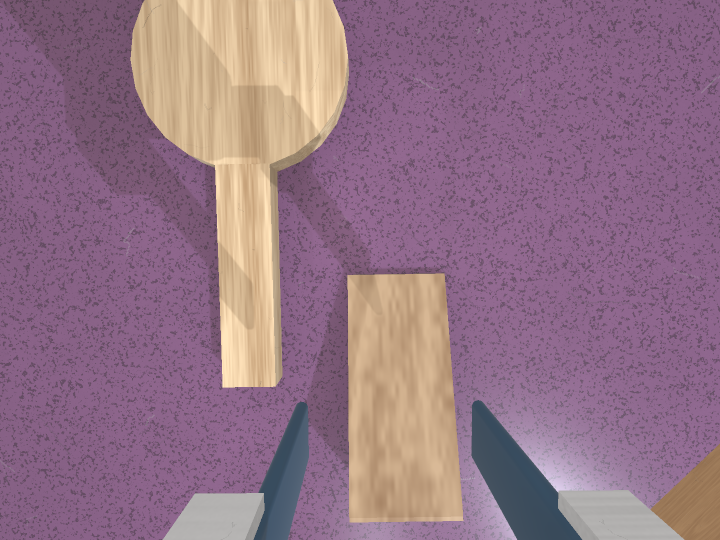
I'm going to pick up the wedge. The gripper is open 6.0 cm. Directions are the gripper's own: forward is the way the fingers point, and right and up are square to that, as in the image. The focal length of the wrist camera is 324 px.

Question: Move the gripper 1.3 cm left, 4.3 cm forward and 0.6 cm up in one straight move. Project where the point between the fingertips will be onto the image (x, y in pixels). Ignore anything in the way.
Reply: [355, 372]

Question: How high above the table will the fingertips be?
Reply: 1.0 cm

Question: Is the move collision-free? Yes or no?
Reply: No
